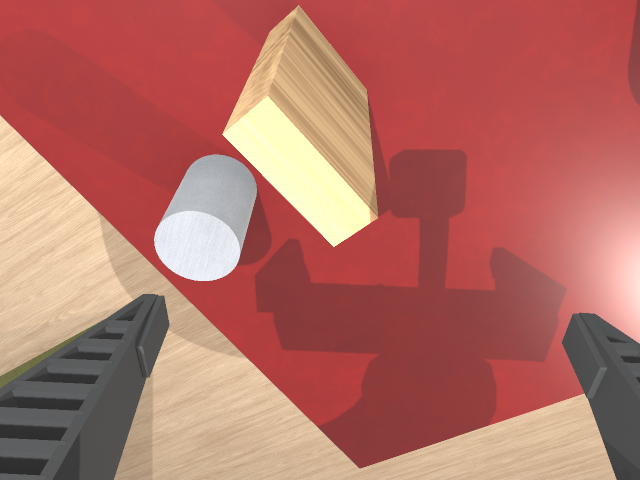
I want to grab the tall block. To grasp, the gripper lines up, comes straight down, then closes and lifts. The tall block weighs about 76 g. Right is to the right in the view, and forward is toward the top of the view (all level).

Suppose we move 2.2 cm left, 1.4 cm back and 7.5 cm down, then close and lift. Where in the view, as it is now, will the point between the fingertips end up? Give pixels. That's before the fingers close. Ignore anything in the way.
(302, 214)

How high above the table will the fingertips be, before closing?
9.4 cm

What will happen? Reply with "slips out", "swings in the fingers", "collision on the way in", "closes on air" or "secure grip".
slips out
